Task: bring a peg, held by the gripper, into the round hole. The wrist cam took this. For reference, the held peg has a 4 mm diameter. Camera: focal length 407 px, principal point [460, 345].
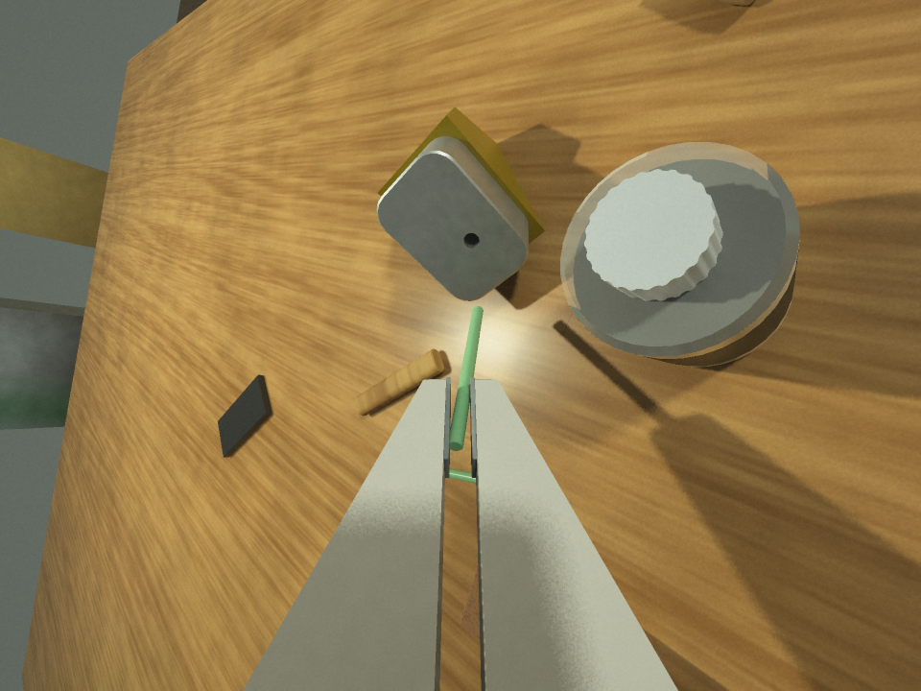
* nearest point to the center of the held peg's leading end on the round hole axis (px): [467, 255]
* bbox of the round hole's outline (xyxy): [463, 233, 479, 248]
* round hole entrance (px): [471, 240]
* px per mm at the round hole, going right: 2.8
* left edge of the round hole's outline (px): [463, 238]
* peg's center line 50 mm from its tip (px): [461, 409]
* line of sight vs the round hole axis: 24°
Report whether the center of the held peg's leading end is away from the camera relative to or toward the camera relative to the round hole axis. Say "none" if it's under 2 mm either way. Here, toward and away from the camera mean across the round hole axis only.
away
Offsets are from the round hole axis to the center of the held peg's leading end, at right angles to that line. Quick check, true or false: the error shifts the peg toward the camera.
False
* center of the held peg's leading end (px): [477, 310]
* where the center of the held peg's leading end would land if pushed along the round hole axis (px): [481, 293]
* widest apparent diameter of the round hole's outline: 16 px
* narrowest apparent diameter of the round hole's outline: 15 px
